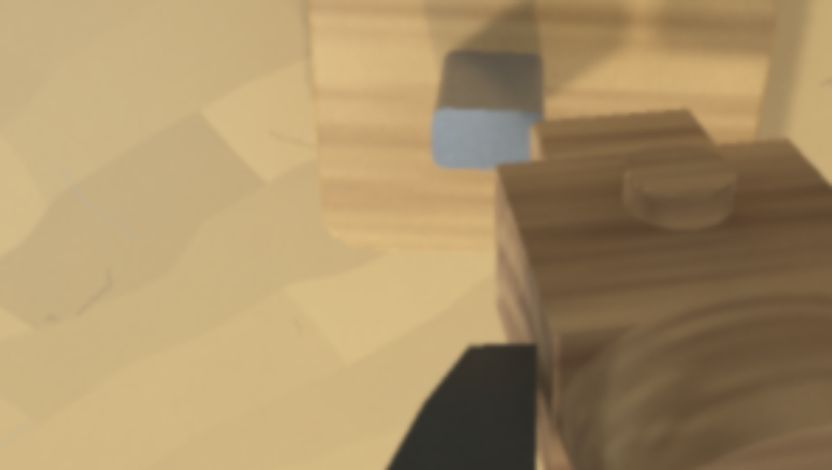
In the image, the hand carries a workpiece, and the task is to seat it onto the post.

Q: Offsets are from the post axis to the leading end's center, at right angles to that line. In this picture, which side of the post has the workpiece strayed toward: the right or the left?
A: It has strayed toward the right.
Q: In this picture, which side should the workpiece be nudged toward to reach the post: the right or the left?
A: It should be nudged toward the left.
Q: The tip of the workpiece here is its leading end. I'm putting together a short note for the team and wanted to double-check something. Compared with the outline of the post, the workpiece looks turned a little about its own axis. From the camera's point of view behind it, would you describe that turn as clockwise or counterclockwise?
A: Counterclockwise
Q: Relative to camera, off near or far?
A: Far
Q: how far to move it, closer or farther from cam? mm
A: closer, 1 mm
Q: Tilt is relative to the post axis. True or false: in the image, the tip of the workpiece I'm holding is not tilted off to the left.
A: False
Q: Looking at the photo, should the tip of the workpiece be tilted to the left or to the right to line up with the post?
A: To the right.
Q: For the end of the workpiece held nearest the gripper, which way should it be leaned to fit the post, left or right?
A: left
